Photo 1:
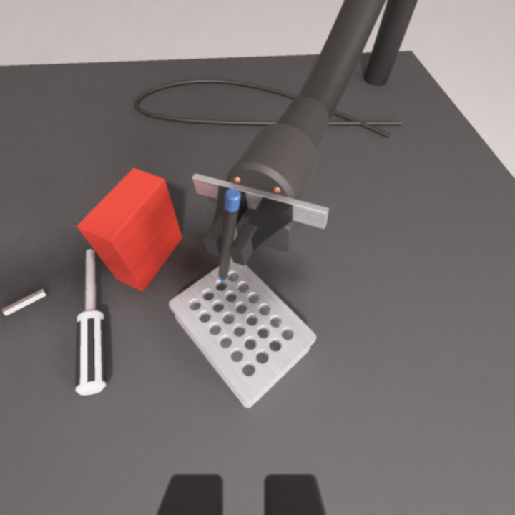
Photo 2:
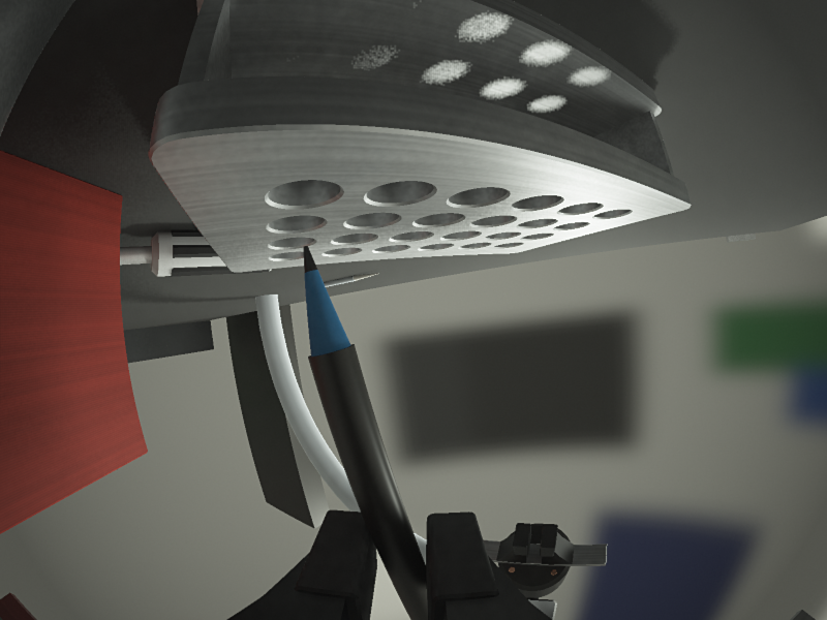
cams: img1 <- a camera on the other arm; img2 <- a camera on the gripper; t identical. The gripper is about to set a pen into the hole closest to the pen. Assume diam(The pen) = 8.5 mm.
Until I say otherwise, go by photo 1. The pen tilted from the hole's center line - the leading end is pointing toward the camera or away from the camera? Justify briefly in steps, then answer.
Leading end at (222, 283)
50 mm back along its center line: (225, 258)
If it were straight, that would be at (218, 254)
The difference has a component of 4.5 px toward the camera
At about 1.1 px/mm, that's 4.5 / 1.1 = 4.1 mm
Its tail end leans asin(4.1 / 50) = 5° that way, so its leading end points away from the camera
Answer: Away
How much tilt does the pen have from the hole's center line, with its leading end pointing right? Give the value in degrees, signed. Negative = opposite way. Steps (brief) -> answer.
Leading end at (222, 283)
50 mm back along its center line: (225, 258)
If it were straight, that would be at (218, 254)
The difference has a component of 6.5 px right
At about 1.31 px/mm, that's 6.5 / 1.31 = 5.0 mm
Its tail end leans asin(5.0 / 50) = 6° that way, so its leading end points left
Answer: -6
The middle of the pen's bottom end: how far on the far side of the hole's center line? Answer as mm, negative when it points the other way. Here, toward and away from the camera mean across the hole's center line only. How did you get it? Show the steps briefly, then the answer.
Photo 1: leading end at (222, 283), hole at (220, 285)
Photo 2: leading end at (305, 246), hole at (296, 225)
Let g be the gap along the axis, d the offset away from photo 1's camera, and s the offset to the right in photo 1
s ≈ 1.5 mm
In photo 1 it looks 1.4 mm out along the axis: 0.45 g + 0.89 d - 0.01 s = 1.4
In photo 2 it looks 3.9 mm out along the axis: 0.96 g - 0.16 d - 0.22 s = 3.9
Solving: g = 4.3 mm, d = -0.6 mm
Answer: -0.6
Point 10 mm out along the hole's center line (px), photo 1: (220, 280)
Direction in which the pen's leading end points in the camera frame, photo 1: [-0.15, 0.47, 0.87]
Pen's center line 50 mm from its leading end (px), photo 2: (380, 502)
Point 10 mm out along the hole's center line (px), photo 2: (301, 279)
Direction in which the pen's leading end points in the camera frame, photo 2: [-0.25, -0.97, -0.02]
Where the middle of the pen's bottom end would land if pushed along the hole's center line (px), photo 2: (303, 223)
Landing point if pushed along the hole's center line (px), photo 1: (222, 285)
